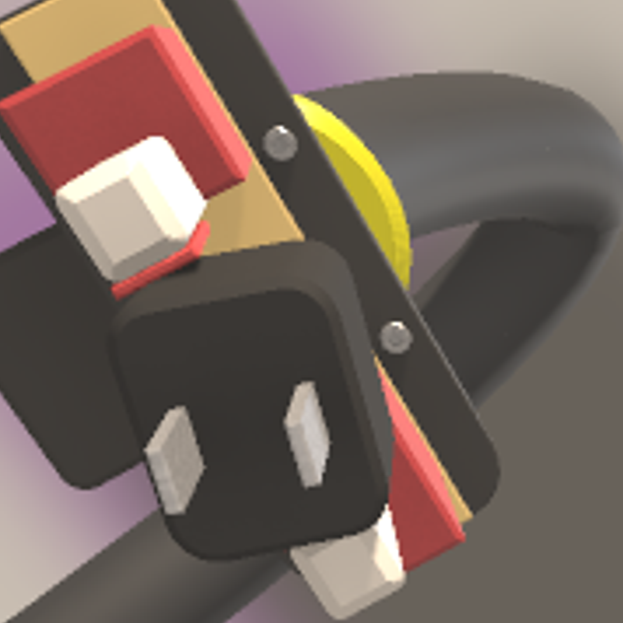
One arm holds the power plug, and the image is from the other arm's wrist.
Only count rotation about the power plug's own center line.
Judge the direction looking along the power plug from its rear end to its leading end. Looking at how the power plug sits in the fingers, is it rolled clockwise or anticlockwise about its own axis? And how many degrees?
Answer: 16° anticlockwise
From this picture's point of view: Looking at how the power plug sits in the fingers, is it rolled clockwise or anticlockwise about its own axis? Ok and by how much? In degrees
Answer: 16° clockwise
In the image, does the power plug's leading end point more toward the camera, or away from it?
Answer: toward
